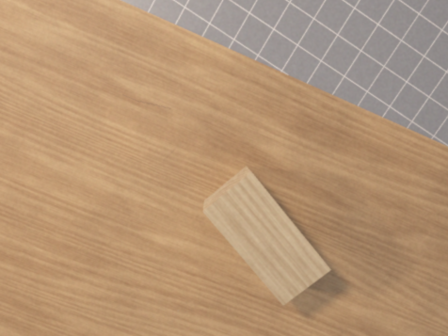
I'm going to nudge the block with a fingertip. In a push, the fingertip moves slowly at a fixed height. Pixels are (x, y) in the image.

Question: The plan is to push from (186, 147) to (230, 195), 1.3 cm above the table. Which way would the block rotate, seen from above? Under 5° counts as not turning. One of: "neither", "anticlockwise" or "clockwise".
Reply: neither
